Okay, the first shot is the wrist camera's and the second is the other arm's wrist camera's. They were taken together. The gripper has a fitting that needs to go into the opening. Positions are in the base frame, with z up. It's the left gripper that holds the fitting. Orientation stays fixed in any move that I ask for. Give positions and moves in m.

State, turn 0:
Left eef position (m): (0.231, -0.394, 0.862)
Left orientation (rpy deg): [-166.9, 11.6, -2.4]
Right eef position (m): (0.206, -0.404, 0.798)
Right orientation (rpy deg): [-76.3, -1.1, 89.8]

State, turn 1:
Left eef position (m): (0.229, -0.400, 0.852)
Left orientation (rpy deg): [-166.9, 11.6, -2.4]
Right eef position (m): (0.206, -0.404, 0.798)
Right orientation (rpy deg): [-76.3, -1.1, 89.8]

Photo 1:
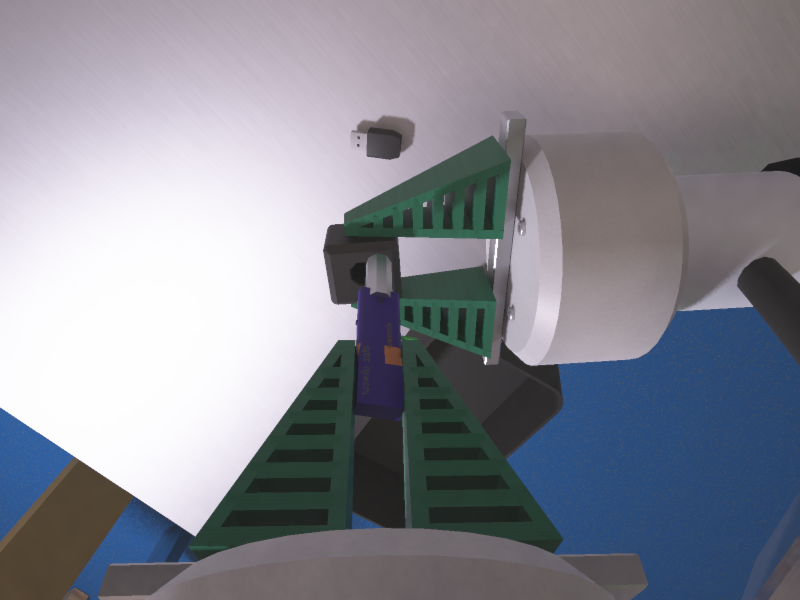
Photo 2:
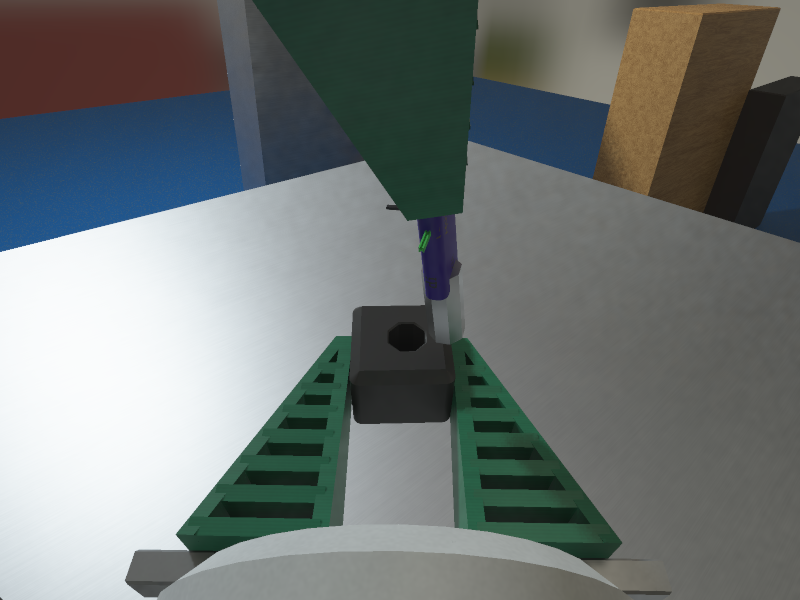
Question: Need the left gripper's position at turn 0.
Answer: (0.231, -0.394, 0.862)

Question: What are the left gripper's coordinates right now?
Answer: (0.229, -0.400, 0.852)

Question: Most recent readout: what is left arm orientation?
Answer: [-166.9, 11.6, -2.4]
